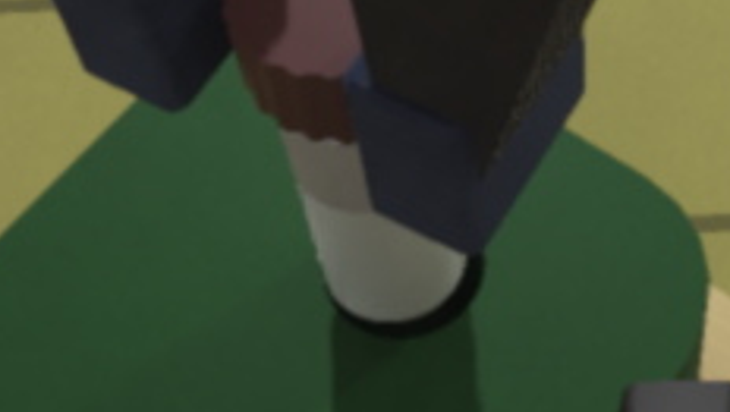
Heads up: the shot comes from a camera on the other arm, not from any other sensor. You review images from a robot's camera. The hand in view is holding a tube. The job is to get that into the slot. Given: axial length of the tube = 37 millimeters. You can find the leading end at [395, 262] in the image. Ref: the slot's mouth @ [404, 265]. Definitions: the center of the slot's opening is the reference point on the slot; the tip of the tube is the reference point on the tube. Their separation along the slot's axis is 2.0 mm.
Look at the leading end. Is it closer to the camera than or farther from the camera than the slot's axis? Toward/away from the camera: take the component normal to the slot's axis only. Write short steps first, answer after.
Leading end at [395, 262], slot at [404, 265]
Gap along the axis ≈ 2.0 mm
Pushed straight in, it lands at [397, 273]
Its miss has a component of 7.3 px closer to the camera
Scale that way ≈ 11.63 px/mm
Offset = 7.3 / 11.63 = 0.6 mm
Answer: Closer
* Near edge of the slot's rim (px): [419, 336]
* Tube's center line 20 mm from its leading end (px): [366, 129]
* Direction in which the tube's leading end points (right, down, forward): [-0.06, 0.53, 0.84]
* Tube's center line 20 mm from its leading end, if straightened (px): [366, 129]
